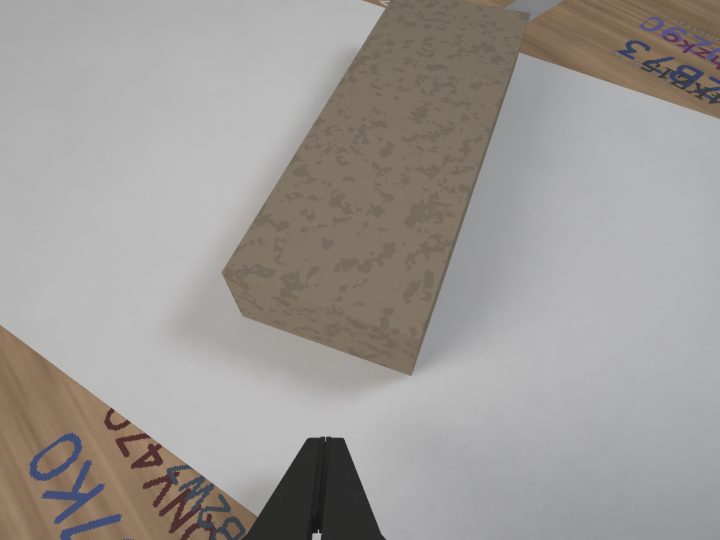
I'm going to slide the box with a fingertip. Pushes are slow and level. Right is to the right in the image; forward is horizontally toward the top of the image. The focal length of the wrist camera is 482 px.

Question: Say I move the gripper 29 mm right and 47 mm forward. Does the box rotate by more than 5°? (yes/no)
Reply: yes
